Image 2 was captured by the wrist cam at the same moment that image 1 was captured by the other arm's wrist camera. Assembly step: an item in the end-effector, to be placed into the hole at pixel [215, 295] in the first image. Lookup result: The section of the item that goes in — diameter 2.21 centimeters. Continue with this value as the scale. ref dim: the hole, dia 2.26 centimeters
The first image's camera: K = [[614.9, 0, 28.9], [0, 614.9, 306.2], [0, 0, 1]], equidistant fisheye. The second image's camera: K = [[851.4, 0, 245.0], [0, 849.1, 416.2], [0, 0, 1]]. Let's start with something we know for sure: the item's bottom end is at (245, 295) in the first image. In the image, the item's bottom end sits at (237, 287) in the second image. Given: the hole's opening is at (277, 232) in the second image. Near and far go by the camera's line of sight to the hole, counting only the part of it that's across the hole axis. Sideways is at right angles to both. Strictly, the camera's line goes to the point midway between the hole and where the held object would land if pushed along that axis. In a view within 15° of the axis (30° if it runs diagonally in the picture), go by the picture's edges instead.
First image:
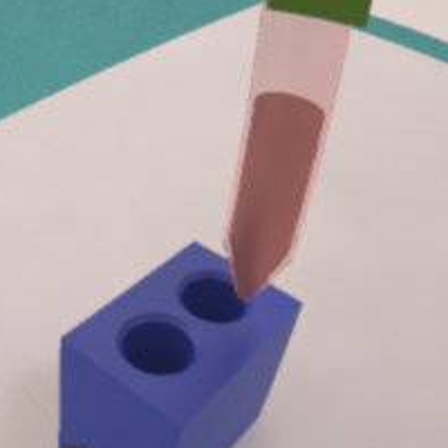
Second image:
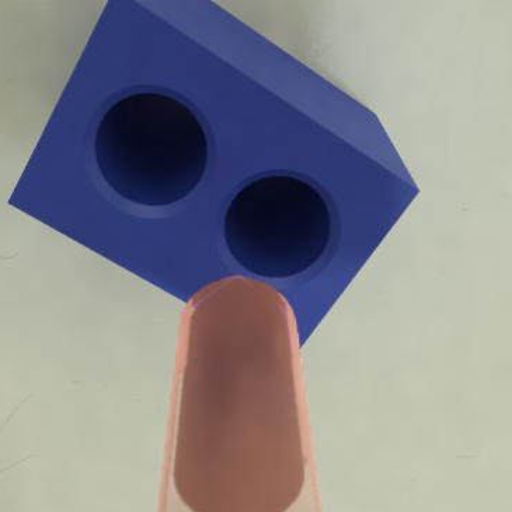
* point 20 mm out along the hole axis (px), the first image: (225, 248)
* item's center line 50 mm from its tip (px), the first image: (279, 155)
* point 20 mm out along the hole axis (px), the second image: (282, 270)
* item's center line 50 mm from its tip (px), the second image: (238, 420)
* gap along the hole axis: 10 mm
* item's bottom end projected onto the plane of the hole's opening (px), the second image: (237, 269)
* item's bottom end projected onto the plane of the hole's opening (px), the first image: (239, 316)

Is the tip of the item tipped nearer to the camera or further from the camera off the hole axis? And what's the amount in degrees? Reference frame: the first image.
0°

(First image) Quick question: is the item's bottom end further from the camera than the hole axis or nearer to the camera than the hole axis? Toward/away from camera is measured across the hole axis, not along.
nearer

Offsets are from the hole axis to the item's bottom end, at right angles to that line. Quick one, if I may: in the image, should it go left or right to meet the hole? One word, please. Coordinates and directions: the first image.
left

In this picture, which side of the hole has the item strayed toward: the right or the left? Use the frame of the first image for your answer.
It has strayed toward the right.
